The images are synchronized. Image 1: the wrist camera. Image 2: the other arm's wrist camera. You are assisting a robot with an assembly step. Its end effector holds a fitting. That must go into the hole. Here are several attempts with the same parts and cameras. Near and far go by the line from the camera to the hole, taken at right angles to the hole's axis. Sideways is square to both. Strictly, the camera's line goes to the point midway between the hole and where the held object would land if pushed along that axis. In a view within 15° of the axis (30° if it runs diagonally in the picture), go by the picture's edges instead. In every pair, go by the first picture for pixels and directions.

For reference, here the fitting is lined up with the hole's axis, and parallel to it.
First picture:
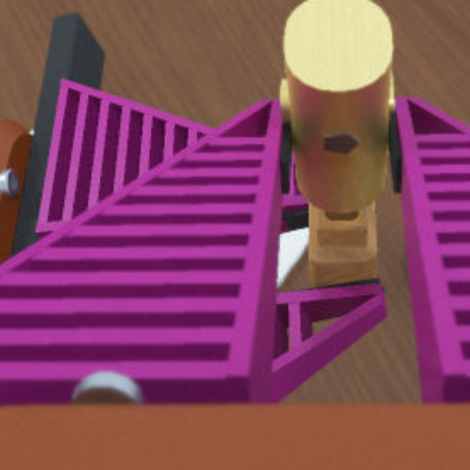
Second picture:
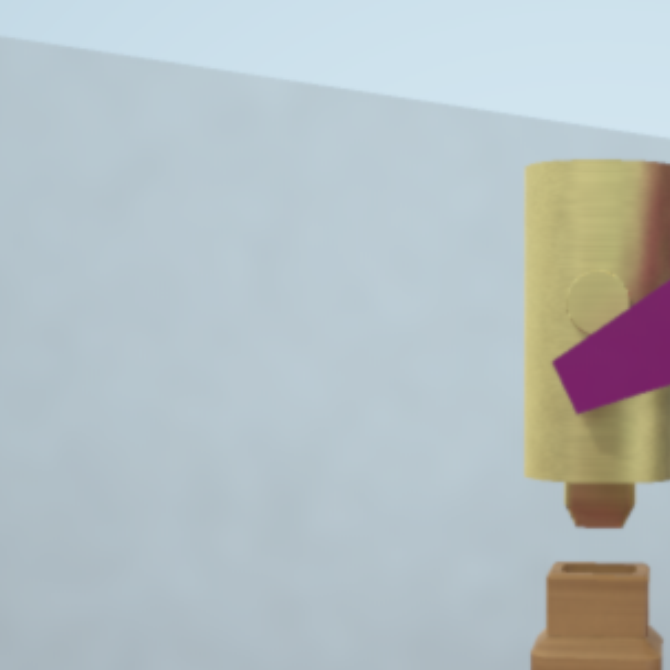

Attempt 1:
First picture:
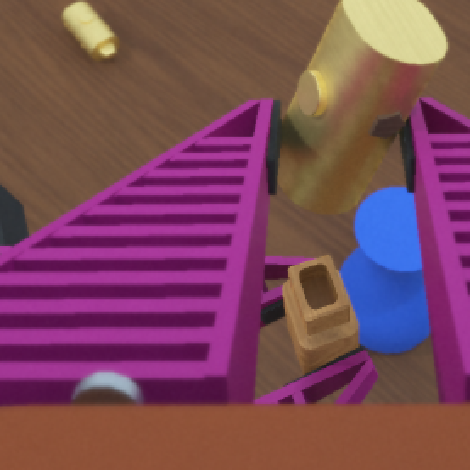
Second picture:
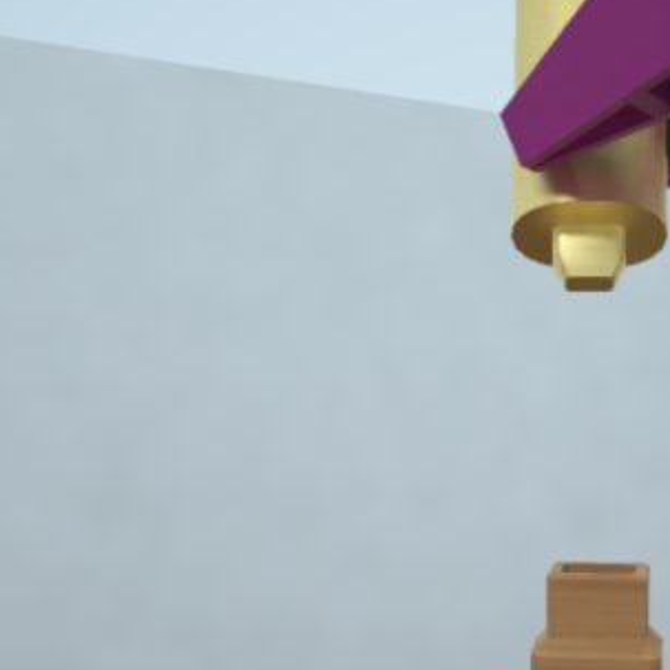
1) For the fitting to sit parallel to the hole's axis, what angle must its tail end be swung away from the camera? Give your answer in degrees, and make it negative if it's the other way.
-8.3

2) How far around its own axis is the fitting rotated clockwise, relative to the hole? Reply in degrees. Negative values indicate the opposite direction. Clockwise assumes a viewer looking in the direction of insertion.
-2.8

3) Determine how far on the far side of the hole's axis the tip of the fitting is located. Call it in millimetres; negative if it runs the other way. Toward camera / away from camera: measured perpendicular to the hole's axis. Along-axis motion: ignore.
1.1

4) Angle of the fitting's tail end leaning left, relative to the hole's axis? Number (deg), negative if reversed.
-23.1

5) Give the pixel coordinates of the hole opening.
(317, 286)

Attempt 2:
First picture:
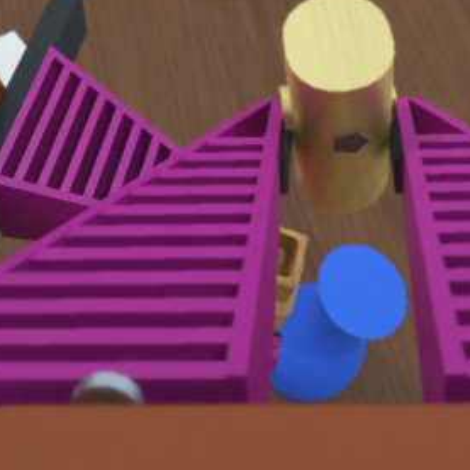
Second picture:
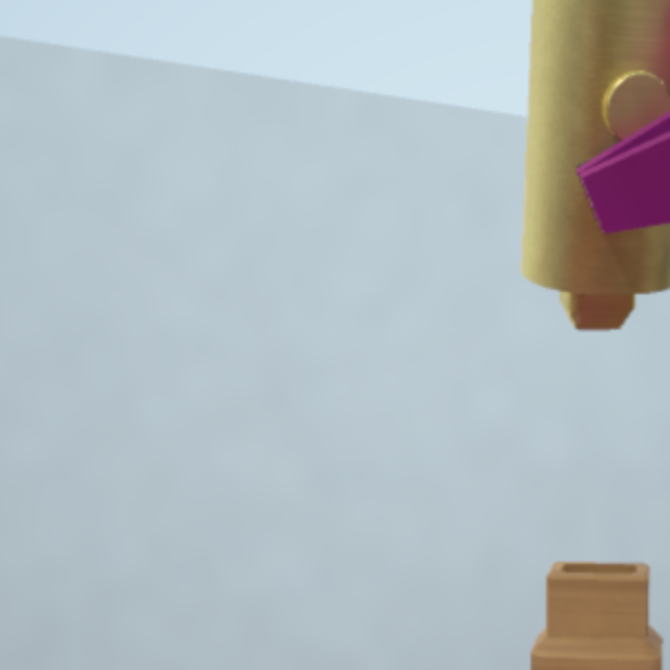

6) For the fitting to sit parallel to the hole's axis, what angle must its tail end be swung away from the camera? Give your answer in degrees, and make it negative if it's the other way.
9.4

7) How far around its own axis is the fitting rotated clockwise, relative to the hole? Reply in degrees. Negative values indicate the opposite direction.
-21.2

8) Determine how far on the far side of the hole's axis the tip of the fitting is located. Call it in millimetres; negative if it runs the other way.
1.5

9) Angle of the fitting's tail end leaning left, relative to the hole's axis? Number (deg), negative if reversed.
16.2

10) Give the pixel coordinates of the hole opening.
(281, 254)

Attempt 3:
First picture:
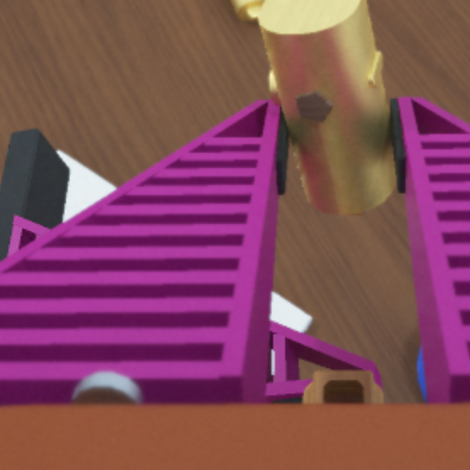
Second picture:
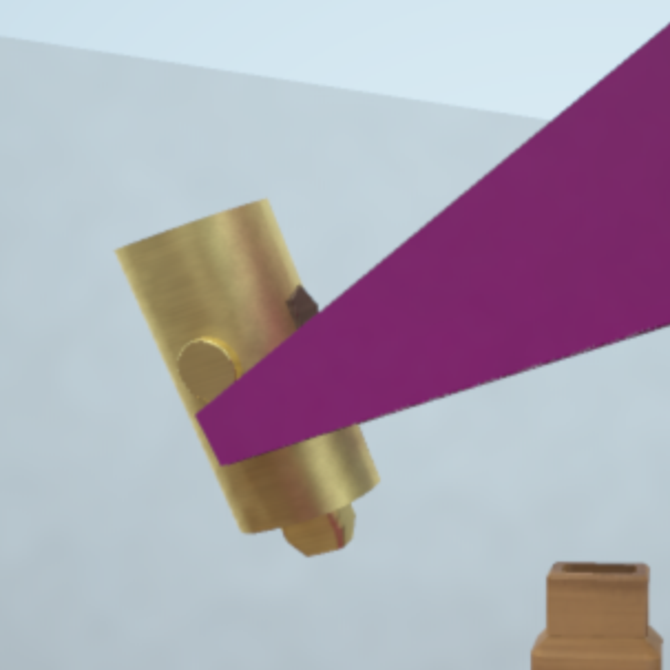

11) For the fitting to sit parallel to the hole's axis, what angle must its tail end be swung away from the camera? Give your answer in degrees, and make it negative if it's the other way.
-18.0

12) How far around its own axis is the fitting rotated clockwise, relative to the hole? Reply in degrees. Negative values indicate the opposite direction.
11.5

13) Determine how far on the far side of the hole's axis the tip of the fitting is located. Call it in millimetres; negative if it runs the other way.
28.3

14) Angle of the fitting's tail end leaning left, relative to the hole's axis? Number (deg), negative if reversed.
11.0

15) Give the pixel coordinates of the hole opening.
(344, 410)
